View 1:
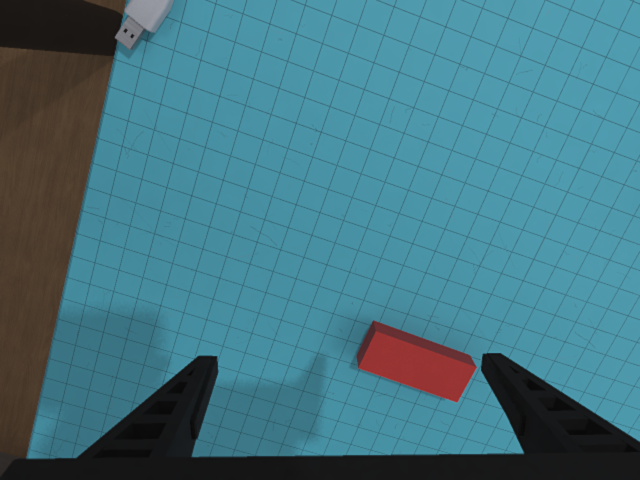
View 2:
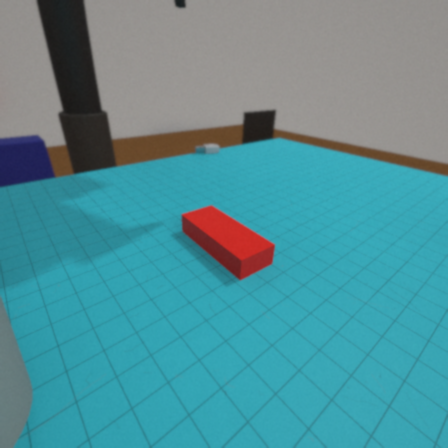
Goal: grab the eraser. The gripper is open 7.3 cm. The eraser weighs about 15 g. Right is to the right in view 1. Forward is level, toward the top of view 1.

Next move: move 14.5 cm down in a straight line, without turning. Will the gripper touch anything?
Yes.
